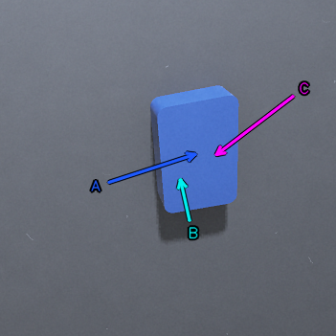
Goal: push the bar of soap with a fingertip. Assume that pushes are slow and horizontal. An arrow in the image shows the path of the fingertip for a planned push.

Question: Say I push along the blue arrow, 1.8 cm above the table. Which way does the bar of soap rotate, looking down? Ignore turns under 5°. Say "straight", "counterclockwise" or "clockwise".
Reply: straight
